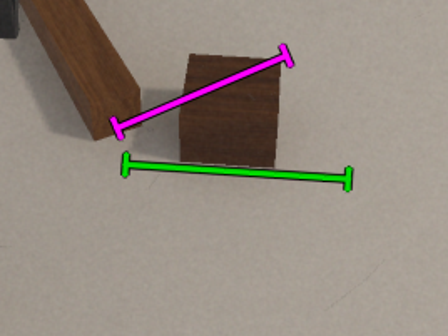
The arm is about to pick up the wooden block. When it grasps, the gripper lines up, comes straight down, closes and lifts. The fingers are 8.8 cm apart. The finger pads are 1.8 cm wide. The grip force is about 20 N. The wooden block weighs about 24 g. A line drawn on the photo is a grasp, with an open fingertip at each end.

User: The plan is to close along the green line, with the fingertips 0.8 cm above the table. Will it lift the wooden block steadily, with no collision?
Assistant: No
